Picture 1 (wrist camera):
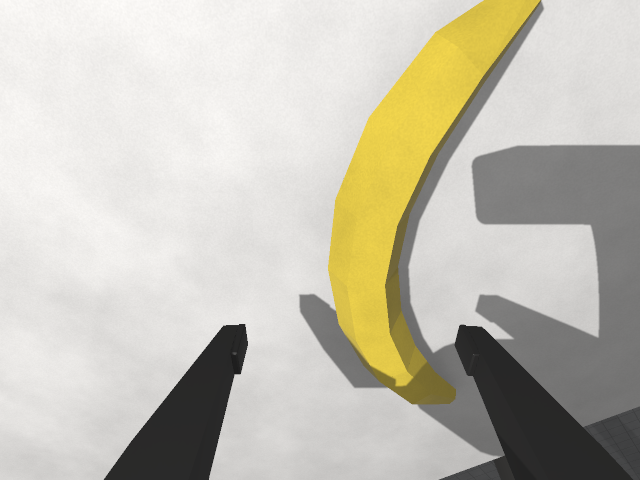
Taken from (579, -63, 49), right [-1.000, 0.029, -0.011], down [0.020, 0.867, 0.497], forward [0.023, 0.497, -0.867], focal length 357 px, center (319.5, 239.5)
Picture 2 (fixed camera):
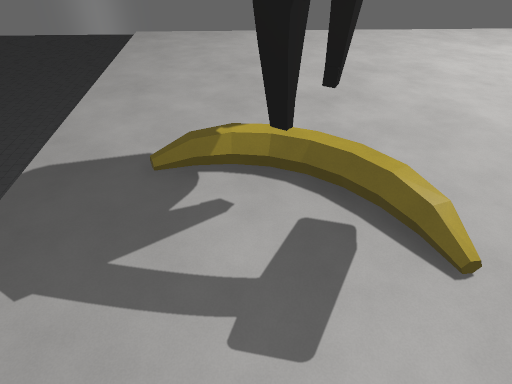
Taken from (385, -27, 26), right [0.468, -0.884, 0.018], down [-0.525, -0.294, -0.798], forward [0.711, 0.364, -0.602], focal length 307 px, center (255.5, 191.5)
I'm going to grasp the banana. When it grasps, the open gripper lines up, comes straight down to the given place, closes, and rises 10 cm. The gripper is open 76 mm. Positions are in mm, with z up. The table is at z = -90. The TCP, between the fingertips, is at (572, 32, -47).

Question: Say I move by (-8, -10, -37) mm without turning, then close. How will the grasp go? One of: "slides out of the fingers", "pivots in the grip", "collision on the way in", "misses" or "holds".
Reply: holds
